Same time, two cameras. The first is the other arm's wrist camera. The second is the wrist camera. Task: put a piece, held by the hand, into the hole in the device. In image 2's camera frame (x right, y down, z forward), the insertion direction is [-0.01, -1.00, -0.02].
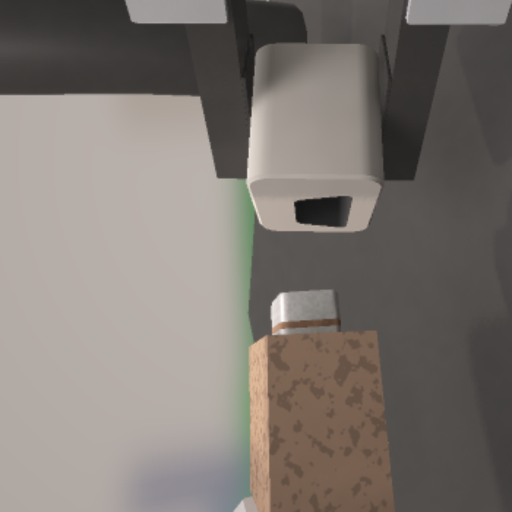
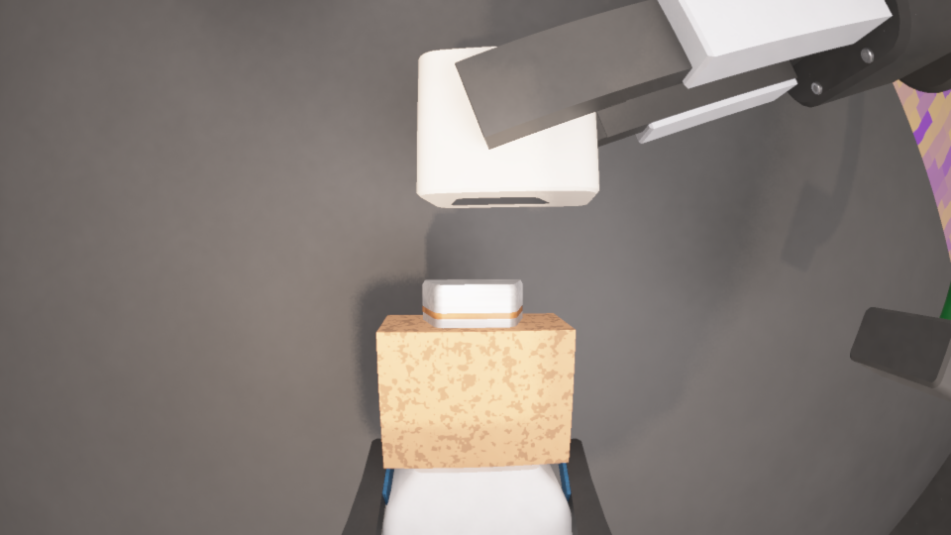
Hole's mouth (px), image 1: [322, 212]
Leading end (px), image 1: [301, 297]
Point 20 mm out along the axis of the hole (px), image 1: [321, 282]
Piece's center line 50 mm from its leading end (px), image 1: [310, 506]
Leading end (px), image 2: [474, 282]
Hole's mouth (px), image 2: [498, 201]
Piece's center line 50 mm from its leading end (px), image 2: [474, 447]
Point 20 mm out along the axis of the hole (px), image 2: [499, 270]
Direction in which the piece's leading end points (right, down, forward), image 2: [0.00, -1.00, -0.09]
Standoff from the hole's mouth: 23.2 mm
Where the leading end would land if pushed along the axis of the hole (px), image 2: [473, 199]
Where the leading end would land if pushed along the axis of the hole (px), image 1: [302, 219]
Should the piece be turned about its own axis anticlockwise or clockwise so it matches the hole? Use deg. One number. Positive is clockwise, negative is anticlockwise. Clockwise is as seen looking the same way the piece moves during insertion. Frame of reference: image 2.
-11
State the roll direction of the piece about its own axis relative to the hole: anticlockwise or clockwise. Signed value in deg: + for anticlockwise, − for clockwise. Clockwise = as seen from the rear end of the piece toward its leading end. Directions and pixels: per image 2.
-11
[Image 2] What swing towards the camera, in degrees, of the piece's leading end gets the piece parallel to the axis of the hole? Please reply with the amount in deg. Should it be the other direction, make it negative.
-4
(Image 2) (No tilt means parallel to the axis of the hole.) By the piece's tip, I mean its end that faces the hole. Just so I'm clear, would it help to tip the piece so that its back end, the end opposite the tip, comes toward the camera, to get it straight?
Yes
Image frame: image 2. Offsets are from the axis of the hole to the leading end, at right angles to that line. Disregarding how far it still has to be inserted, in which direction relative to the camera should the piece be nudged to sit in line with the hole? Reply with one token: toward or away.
away
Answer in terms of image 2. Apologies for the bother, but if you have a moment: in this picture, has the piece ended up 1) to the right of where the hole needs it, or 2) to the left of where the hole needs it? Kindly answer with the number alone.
2
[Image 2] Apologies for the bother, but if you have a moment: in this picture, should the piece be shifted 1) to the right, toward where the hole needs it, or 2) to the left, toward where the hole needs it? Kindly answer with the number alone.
1
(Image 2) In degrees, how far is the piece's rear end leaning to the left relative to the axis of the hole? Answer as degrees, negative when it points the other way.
+1
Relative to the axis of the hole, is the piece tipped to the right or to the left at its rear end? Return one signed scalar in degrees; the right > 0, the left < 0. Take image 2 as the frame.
-1
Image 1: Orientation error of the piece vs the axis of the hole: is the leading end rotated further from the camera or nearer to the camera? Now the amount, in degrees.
Nearer, 1°
